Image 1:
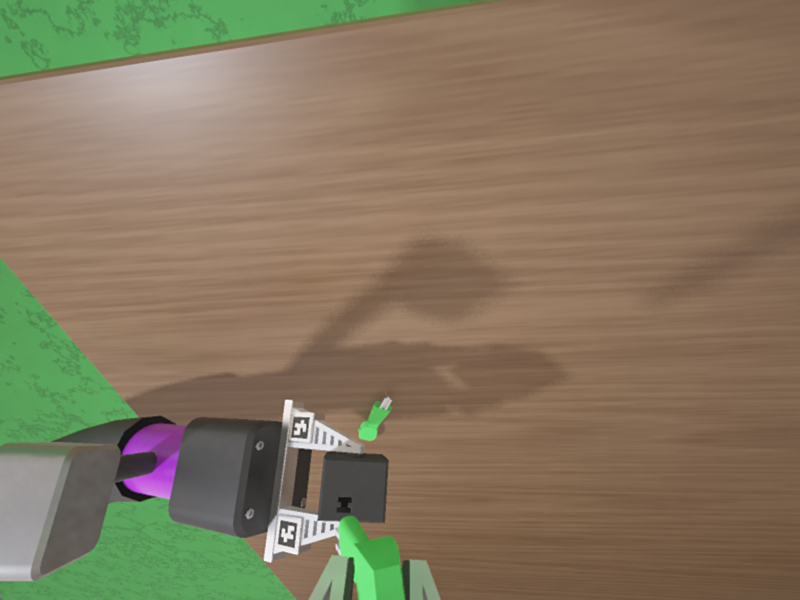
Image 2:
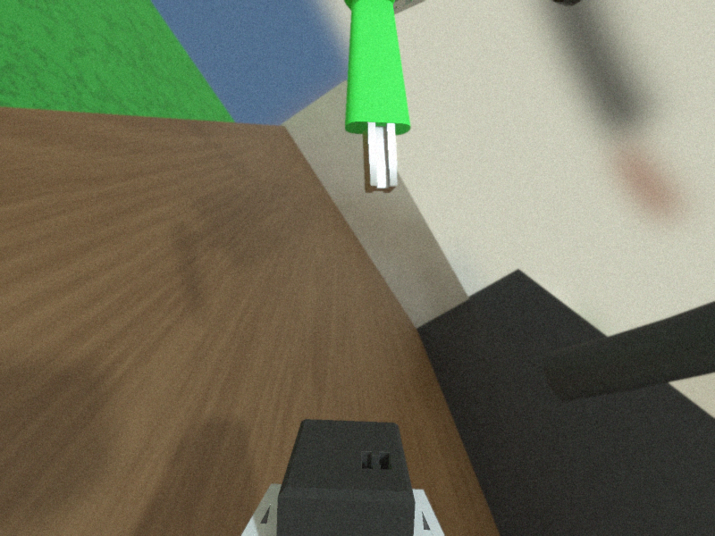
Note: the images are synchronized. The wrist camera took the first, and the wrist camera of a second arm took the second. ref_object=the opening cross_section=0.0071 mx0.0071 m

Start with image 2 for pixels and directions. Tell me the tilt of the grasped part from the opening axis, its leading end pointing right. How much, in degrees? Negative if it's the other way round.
+5.3

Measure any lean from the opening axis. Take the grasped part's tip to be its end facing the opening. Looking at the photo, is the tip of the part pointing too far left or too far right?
It's pointing too far right.
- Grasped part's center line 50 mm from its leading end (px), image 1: (373, 573)
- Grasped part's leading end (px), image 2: (380, 189)
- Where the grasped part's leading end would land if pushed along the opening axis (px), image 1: (344, 500)
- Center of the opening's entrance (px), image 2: (376, 459)

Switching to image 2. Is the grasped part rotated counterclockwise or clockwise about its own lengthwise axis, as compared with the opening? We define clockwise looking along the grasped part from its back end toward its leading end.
Counterclockwise

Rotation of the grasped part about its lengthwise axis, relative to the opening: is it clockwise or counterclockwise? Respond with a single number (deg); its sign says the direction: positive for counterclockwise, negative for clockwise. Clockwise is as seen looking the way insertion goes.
+10.8
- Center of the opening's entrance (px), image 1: (344, 504)
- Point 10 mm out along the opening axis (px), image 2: (378, 420)
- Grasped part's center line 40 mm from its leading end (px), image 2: (373, 25)
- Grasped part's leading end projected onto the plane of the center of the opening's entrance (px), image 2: (368, 460)
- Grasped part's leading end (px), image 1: (344, 536)

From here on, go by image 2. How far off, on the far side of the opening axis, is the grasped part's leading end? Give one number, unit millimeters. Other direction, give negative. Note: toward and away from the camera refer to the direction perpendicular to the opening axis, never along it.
-0.3

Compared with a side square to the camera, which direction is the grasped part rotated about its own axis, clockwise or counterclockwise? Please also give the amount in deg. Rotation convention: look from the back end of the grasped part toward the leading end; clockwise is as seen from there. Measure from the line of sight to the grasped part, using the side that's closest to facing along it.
Counterclockwise, 15.1°

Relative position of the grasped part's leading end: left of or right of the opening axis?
Left

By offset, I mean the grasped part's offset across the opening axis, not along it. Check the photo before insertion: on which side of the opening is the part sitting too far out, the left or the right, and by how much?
The left, 2.0 mm
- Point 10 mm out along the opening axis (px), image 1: (344, 509)

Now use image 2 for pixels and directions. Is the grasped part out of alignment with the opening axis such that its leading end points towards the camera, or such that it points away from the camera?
Towards

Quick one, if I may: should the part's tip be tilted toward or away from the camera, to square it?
Away
